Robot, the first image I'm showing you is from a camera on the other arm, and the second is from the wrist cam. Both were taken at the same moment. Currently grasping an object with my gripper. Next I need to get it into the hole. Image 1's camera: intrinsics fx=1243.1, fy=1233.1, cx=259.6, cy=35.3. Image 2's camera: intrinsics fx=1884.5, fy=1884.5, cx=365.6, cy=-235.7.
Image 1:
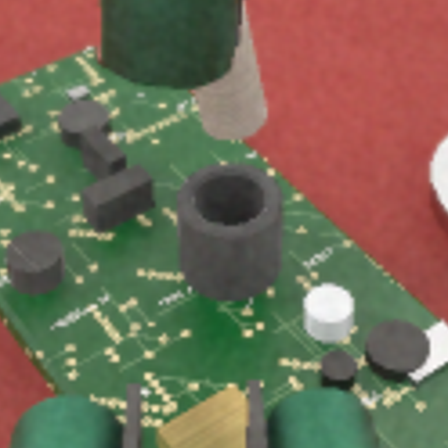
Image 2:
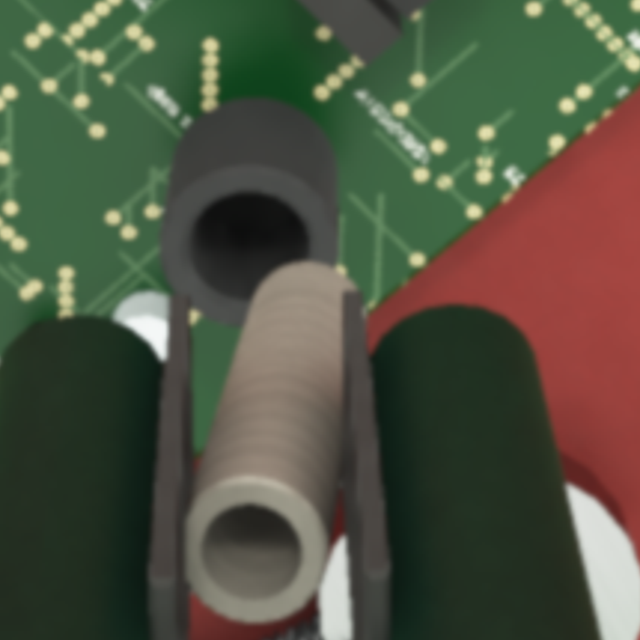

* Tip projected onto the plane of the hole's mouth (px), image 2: (309, 250)
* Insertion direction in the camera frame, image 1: [-0.01, 0.80, 0.60]
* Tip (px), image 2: (308, 319)
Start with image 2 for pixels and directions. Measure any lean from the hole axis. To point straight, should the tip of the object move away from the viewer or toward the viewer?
toward
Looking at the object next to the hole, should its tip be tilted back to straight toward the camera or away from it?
Its tip should be tilted back toward the camera.
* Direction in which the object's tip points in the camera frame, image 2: [0.07, -0.11, 0.99]
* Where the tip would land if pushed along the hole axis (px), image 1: (234, 172)
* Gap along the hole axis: 9.5 mm
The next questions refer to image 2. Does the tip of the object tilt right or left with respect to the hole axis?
Right
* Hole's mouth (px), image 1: (230, 196)
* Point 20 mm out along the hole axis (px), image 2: (238, 406)
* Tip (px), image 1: (234, 116)
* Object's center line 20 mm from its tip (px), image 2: (275, 452)
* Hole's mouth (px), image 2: (249, 250)
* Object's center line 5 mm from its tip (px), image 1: (227, 88)
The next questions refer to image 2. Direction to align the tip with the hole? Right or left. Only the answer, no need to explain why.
Left
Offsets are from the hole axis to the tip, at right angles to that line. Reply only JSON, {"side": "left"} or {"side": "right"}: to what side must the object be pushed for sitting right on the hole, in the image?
{"side": "left"}
